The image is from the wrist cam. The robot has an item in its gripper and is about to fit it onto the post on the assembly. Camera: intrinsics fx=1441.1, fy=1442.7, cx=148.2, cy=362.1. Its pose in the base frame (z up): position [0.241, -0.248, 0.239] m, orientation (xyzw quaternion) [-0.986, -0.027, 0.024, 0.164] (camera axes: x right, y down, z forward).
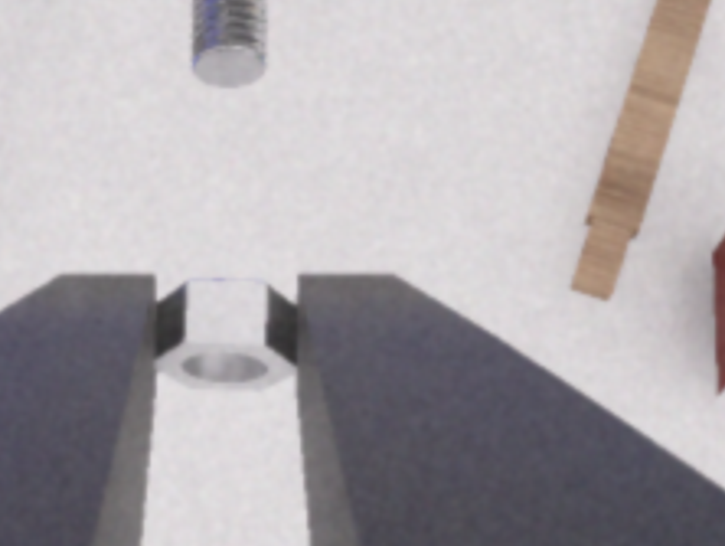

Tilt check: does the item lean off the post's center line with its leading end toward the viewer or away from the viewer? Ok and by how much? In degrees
away, 1 degree

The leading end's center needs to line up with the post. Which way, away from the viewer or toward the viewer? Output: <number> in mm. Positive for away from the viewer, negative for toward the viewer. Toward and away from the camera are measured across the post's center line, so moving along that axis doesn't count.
-2.7

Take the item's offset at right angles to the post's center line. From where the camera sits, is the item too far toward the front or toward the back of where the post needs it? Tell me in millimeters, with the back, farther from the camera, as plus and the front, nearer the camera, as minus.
+2.7 mm

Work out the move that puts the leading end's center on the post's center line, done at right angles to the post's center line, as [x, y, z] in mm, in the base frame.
[0.0, 0.0, 2.7]

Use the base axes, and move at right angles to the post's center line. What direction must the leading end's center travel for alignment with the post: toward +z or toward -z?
+z

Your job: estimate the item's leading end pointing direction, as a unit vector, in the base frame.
[0.00, 1.00, -0.03]

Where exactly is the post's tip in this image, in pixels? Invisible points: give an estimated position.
[229, 70]

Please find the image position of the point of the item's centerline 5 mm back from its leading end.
[224, 366]

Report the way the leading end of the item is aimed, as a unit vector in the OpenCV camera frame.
[0.06, -0.93, 0.35]

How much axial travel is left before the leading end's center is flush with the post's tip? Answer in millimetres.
18.2 mm

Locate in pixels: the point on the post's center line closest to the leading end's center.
[228, 289]

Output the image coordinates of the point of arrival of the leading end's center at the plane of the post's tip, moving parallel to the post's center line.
[228, 88]
